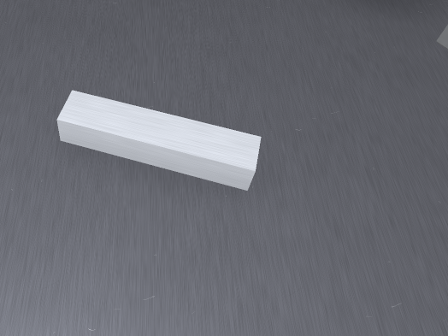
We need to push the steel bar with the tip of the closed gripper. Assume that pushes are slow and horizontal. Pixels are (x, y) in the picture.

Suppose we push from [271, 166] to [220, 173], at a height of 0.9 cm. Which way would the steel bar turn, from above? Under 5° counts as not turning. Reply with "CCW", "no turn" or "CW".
CW
